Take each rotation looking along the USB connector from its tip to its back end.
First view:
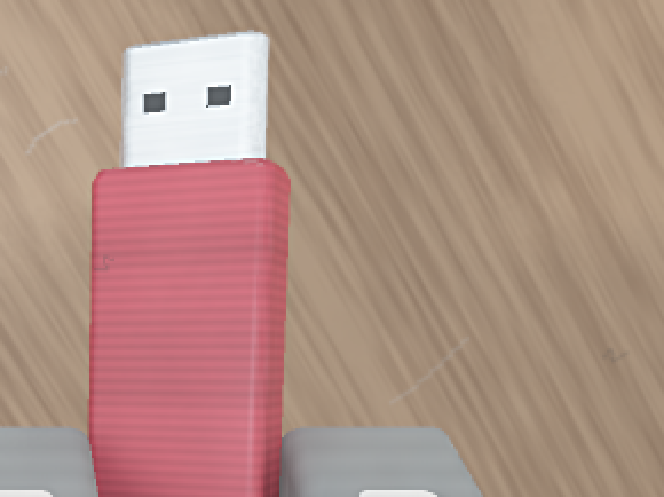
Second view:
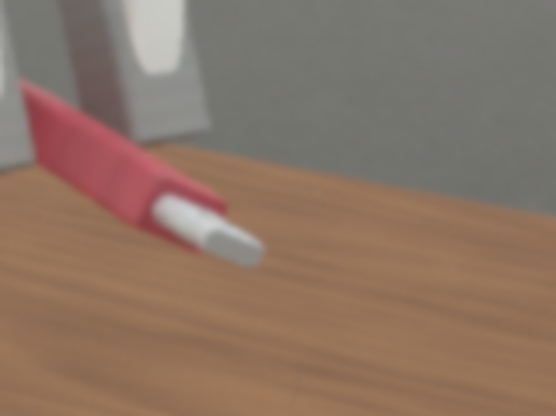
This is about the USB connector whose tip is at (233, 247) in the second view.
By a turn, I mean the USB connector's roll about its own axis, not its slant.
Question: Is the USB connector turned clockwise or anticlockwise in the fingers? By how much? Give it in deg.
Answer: clockwise, 27.5°
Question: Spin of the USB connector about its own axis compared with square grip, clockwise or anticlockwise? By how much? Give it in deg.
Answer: clockwise, 27.5°
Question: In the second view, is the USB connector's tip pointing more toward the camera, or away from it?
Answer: toward
